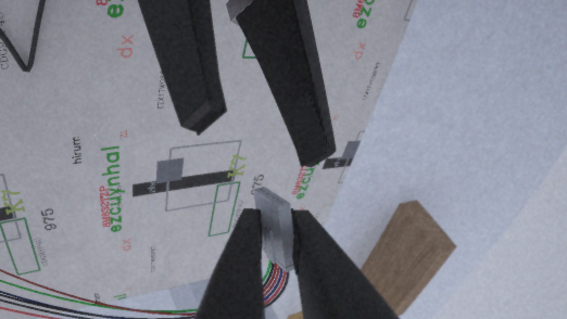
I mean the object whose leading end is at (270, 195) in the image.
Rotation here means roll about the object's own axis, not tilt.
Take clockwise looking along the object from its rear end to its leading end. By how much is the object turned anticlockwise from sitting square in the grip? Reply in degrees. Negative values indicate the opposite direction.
-26

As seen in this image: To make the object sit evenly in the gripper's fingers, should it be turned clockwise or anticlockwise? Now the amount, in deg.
clockwise, 26°

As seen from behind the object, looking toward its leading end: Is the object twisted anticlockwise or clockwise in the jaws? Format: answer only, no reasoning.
clockwise

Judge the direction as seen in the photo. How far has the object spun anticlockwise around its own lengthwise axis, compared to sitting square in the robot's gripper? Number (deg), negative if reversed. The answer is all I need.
26
